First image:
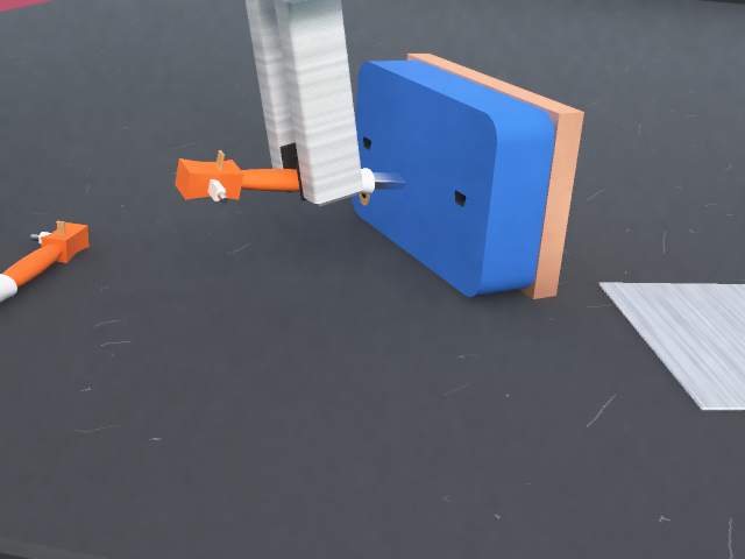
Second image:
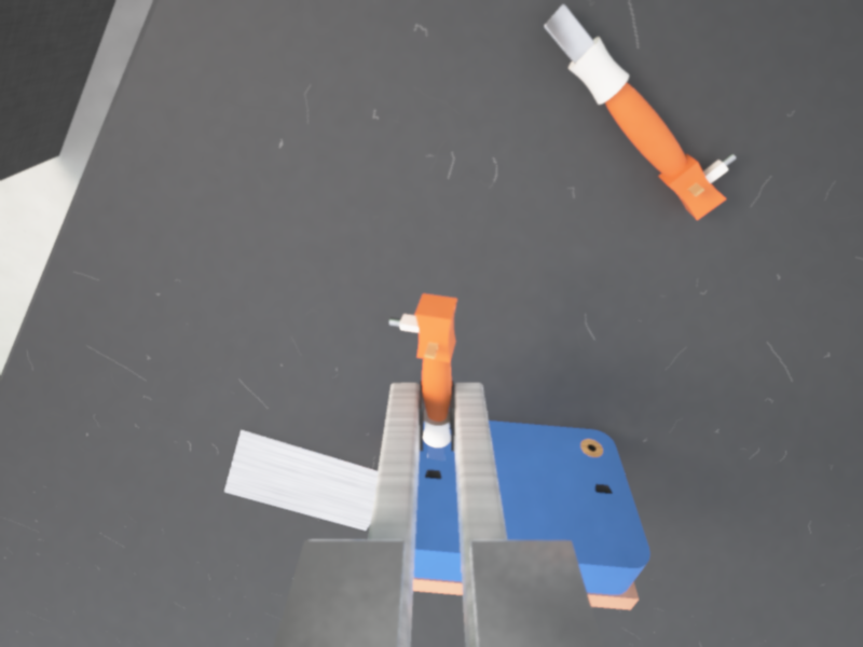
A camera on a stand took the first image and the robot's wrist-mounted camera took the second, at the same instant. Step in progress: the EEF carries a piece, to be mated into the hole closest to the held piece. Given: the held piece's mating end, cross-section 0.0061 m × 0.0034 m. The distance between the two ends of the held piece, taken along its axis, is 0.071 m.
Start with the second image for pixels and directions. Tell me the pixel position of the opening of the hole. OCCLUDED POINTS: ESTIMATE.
(433, 474)

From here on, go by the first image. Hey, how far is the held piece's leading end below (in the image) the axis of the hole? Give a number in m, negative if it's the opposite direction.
-0.0073

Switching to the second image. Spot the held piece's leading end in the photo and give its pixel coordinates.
(437, 455)

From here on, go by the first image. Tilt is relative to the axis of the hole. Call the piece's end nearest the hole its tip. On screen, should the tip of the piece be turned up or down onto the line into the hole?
up

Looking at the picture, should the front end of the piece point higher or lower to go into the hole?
higher

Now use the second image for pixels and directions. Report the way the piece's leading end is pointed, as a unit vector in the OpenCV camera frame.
[0.01, 0.72, 0.69]

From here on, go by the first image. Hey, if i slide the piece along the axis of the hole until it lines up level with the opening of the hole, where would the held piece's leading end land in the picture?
(461, 176)

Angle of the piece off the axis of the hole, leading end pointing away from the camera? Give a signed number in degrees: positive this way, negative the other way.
6

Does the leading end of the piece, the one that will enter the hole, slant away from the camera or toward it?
away

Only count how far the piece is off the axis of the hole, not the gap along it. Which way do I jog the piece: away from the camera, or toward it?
away

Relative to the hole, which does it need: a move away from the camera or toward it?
away

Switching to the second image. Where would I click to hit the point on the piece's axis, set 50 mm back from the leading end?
(436, 362)

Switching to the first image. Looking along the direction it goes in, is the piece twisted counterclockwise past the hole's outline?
No.

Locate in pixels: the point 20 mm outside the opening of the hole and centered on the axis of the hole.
(405, 204)

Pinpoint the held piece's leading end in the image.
(400, 181)

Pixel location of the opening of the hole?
(459, 199)

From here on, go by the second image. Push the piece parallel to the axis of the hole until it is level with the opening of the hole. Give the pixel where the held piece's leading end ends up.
(433, 491)

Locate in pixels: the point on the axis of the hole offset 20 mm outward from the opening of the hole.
(436, 442)

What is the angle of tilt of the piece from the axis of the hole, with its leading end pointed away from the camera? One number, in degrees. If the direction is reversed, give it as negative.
7

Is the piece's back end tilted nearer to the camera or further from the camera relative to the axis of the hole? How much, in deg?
nearer, 7°
